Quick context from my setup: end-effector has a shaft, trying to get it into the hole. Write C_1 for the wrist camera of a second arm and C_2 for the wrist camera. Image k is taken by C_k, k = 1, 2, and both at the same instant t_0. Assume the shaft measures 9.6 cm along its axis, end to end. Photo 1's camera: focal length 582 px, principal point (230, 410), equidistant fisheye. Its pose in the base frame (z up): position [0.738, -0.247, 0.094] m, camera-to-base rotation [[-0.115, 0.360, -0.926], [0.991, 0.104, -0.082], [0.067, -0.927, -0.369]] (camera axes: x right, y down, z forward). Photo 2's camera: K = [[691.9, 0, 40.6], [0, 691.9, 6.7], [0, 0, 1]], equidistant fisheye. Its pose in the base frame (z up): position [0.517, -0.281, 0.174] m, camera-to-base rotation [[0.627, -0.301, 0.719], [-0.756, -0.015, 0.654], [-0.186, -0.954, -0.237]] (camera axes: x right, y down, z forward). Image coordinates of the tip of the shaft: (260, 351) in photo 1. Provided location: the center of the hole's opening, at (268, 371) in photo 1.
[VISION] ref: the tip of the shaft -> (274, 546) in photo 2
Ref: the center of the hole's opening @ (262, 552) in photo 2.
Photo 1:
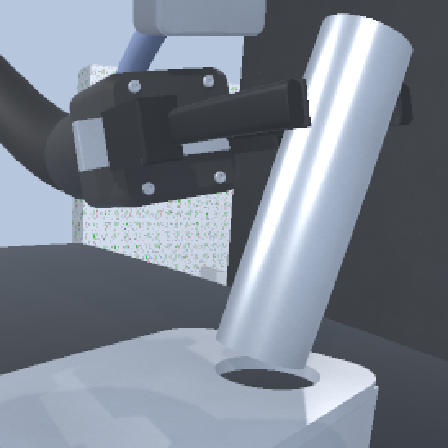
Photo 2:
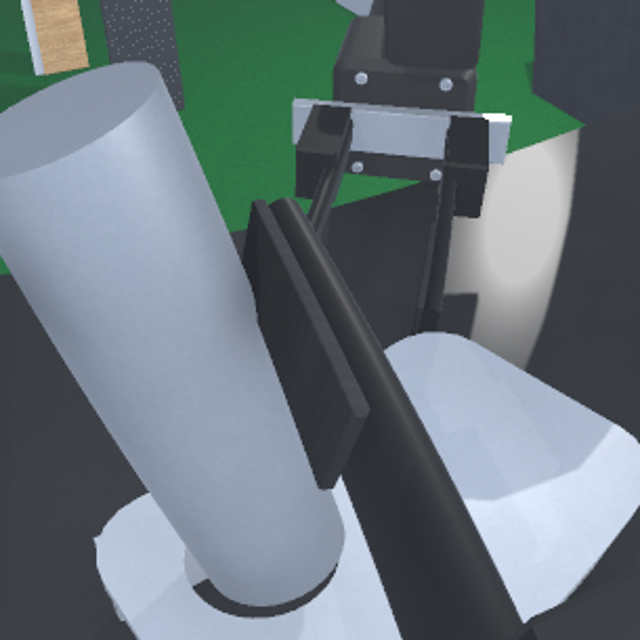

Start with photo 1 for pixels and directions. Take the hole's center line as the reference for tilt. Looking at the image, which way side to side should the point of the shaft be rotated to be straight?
Right
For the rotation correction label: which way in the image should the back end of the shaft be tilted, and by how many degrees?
Left, 14°
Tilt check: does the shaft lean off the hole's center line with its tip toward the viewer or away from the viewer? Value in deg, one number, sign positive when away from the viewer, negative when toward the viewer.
-6
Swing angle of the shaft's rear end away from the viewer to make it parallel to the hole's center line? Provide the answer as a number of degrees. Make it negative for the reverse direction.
-6
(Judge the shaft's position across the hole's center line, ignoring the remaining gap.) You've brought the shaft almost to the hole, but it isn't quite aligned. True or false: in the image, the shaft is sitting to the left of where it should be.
True
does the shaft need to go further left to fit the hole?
no
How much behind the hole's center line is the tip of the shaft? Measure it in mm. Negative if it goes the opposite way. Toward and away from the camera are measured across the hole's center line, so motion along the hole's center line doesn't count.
+0.5
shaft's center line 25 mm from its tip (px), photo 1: (289, 267)
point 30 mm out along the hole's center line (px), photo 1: (277, 265)
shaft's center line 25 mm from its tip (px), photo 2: (238, 478)
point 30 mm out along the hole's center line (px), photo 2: (265, 468)
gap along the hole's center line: 5.3 mm
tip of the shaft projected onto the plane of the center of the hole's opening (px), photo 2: (273, 558)
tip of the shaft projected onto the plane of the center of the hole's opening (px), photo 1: (258, 369)
